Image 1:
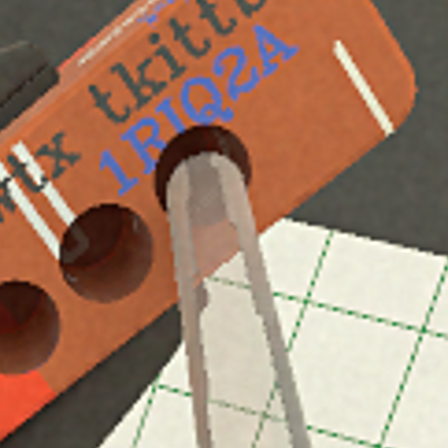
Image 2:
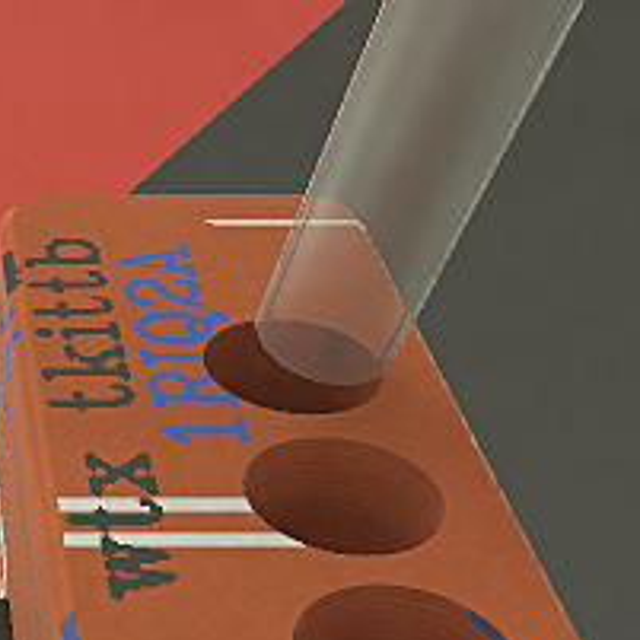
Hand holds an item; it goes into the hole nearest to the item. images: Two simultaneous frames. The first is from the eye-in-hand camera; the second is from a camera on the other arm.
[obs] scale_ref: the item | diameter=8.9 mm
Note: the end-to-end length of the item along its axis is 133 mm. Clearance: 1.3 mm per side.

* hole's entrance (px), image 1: (202, 176)
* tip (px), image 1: (205, 193)
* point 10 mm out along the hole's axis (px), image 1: (217, 184)
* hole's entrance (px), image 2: (292, 364)
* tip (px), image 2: (325, 335)
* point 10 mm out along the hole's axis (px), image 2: (330, 215)
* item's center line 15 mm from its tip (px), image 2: (428, 115)
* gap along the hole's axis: 3 mm
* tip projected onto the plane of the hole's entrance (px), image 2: (315, 373)
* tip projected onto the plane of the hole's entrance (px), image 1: (201, 190)
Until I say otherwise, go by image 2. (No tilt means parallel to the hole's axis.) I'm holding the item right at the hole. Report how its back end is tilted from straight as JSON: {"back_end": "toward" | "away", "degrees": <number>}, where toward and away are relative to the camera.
{"back_end": "toward", "degrees": 9}
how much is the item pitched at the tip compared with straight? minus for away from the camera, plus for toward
-9°
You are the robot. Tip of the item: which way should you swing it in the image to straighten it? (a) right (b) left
a
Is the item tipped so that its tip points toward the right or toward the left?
Its tip points toward the left.
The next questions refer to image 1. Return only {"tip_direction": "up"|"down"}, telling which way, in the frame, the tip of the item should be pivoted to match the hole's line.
{"tip_direction": "down"}
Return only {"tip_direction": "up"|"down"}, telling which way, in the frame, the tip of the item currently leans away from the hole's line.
{"tip_direction": "up"}
